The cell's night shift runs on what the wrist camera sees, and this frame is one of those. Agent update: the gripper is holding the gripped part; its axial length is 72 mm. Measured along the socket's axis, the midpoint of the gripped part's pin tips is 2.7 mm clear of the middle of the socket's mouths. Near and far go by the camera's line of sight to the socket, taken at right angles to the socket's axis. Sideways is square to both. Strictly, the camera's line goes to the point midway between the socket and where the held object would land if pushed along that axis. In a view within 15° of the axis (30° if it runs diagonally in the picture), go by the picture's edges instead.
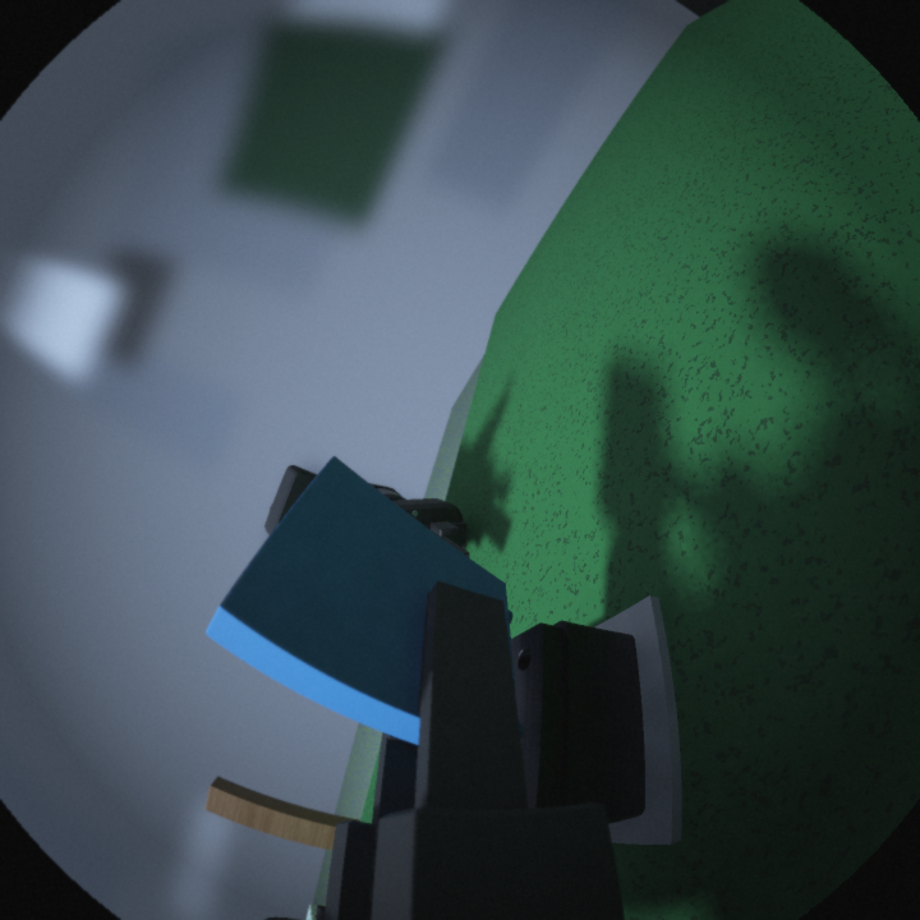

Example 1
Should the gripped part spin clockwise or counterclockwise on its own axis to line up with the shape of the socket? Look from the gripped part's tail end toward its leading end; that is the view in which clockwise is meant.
clockwise
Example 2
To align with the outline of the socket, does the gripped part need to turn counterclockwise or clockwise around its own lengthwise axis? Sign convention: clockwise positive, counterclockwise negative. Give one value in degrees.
16
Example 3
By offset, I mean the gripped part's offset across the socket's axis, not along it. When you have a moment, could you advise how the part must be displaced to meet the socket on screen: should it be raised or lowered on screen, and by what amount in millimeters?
Lowered, 15 mm
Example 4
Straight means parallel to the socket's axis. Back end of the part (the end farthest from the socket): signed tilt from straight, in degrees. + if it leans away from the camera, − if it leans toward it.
-13°
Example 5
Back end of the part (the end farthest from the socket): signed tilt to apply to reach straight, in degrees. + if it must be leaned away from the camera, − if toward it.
13°
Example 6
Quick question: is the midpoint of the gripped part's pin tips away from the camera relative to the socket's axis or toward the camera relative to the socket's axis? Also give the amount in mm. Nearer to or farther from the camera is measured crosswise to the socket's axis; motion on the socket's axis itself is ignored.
away, 6 mm
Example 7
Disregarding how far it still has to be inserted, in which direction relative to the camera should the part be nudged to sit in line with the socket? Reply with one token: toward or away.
toward
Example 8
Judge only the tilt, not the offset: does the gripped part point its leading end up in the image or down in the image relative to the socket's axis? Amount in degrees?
down, 11°
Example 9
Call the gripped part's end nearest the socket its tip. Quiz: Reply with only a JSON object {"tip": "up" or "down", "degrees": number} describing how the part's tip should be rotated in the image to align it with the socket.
{"tip": "up", "degrees": 11}
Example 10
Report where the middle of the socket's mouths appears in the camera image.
(520, 725)
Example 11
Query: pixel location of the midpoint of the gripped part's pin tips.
(511, 671)
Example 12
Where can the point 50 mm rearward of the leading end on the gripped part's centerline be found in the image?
(358, 585)
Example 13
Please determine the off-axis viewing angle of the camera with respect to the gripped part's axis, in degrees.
49°
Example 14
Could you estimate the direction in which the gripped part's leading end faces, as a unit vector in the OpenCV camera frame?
[0.74, 0.62, 0.26]
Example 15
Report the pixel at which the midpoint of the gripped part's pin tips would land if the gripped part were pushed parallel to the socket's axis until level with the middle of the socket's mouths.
(519, 672)
